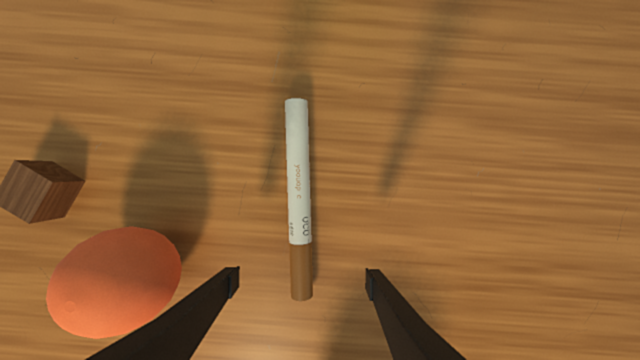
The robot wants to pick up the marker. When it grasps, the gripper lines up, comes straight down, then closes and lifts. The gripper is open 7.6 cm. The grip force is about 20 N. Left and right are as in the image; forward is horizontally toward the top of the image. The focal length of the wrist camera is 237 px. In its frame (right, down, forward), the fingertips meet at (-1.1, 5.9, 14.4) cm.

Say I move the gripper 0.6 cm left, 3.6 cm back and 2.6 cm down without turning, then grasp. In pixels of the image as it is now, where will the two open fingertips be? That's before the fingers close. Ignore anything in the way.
(243, 309) and (349, 311)

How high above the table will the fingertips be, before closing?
1.1 cm

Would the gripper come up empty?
Yes.

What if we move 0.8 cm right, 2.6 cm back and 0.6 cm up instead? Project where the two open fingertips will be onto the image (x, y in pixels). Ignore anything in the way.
(250, 324) and (379, 326)

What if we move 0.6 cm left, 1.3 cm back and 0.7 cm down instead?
(235, 291) and (354, 293)

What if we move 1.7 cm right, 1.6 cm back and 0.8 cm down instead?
(271, 295) and (389, 297)
